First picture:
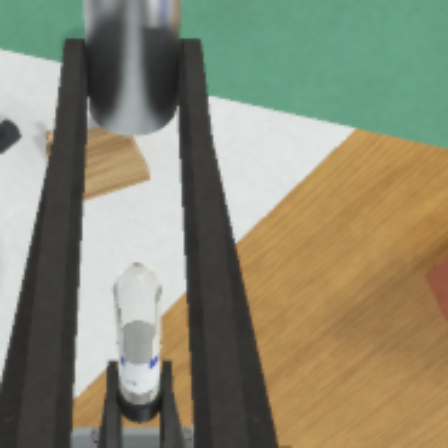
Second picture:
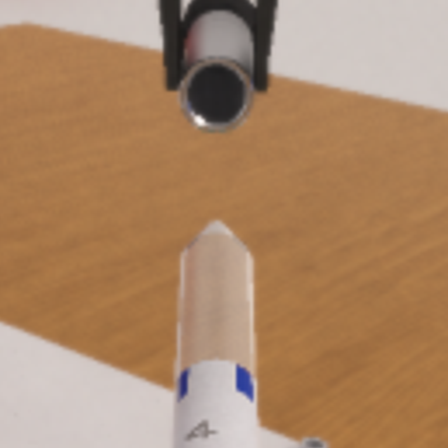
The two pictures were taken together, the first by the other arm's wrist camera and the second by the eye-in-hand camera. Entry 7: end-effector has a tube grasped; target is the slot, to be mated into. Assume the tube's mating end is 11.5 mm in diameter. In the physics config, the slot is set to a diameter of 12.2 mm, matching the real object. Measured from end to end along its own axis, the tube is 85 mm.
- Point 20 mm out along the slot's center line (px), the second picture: (214, 127)
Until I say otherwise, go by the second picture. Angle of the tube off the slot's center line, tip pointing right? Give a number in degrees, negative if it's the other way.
-1
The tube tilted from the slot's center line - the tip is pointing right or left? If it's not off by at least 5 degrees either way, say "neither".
neither
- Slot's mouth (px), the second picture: (216, 96)
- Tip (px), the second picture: (216, 228)
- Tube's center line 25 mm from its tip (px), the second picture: (216, 318)
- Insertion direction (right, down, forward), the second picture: [0.02, -0.57, 0.82]
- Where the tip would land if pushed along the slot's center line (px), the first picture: (137, 85)
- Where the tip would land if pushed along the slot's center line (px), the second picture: (220, 120)
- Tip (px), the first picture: (136, 268)
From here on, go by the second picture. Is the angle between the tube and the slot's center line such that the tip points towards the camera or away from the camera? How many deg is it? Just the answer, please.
9 degrees towards
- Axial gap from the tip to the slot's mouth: 55.8 mm
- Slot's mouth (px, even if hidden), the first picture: (132, 105)
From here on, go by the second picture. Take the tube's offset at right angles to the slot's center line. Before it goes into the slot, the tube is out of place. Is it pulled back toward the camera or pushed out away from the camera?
Pushed out
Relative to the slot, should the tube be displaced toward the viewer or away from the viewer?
Toward the viewer
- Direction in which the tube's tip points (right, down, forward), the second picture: [0.00, -0.69, 0.72]
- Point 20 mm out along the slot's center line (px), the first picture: (132, 180)
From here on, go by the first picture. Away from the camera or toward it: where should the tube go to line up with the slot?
Toward it
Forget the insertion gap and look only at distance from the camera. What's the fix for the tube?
Move it toward the camera.
